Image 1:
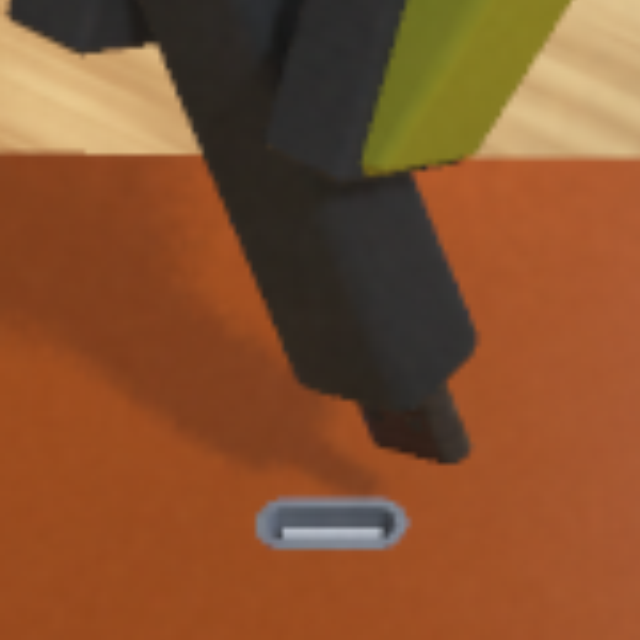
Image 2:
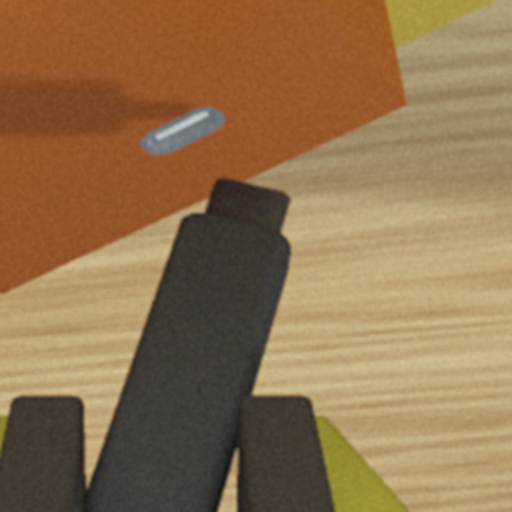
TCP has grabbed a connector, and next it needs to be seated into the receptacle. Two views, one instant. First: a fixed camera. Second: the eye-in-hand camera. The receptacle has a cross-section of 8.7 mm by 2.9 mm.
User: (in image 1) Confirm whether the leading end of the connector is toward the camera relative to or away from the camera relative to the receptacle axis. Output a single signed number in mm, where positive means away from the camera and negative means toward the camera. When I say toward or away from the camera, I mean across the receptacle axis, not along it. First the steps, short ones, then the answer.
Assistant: Image 1: tip at (423,446), receptacle at (331,524)
Image 2: tip at (253,190), receptacle at (182,131)
Let g be the gap along the axis, d the offset away from image 1's camera, and s the offset to the right in image 1
s ≈ 6.4 mm
In image 1 it looks 4.4 mm out along the axis: 0.65 g + 0.76 d - 0.01 s = 4.4
In image 2 it looks 6.8 mm out along the axis: 0.77 g - 0.5 d - 0.39 s = 6.8
Solving: g = 10.2 mm, d = -2.9 mm
So: -2.9
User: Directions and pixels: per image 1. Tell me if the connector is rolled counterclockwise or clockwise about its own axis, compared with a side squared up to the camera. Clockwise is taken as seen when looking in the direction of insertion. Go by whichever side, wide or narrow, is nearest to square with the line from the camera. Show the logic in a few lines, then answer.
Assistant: Across its tip, its midline runs from (411,458) to (435,434)
Square to the camera, that would run from (405,454) to (440,438)
So it's rolled about 36° counterclockwise
So: counterclockwise
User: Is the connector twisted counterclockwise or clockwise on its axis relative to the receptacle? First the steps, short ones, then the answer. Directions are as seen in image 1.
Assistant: Across its tip, its midline runs from (411,458) to (435,434)
Matched to the receptacle, that would run from (421,458) to (425,434)
So it's rolled about 35° clockwise
So: clockwise
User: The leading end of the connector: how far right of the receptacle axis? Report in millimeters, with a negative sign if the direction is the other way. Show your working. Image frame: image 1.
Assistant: Tip at (423,446), receptacle at (331,524)
Gap along the axis ≈ 10.2 mm
Pushed straight in, it lands at (429,547)
Its miss has a component of 96.4 px right
Scale that way ≈ 15.09 px/mm
Offset = 96.4 / 15.09 = 6.4 mm
So: +6.4
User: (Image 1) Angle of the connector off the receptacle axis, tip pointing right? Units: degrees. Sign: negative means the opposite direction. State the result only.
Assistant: +15
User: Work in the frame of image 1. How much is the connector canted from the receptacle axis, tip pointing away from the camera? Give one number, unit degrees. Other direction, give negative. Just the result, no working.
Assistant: -13
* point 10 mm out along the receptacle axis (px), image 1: (323,424)
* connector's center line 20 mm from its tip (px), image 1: (325,208)
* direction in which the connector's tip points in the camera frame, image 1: [0.27, 0.85, 0.44]
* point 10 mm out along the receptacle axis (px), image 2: (189,204)
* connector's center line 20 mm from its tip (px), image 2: (202,348)
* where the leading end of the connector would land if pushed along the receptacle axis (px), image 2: (243,115)
